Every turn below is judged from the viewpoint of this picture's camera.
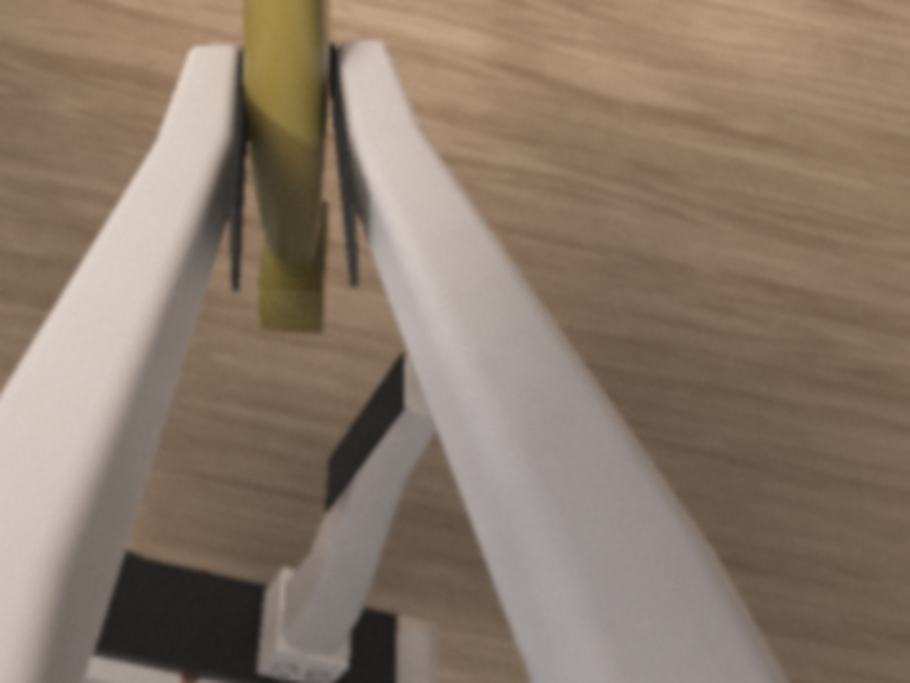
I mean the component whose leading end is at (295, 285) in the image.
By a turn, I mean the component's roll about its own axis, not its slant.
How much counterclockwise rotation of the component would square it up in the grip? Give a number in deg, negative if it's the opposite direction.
6
